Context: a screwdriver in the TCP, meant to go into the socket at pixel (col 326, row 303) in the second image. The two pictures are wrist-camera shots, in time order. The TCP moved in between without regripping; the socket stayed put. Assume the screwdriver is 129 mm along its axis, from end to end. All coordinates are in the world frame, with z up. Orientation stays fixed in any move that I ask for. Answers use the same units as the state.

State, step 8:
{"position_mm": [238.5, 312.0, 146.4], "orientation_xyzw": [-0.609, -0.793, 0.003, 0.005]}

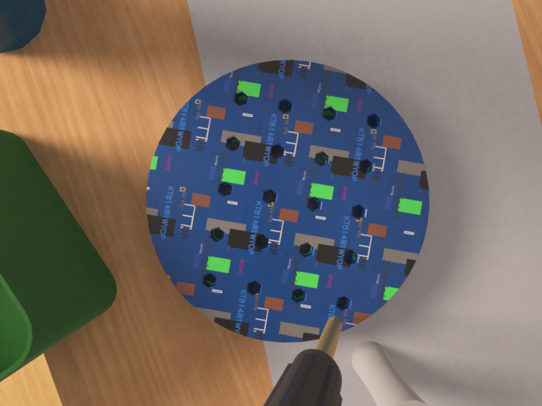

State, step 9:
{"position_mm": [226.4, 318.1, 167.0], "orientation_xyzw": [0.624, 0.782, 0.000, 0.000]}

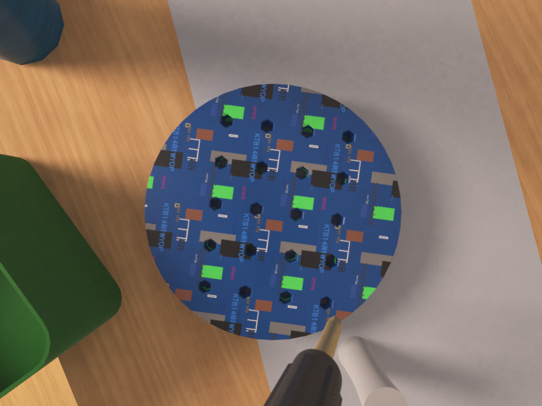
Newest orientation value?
[0.624, 0.782, 0.000, 0.000]
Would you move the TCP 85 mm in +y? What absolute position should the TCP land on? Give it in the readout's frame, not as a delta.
[226.4, 403.1, 167.0]
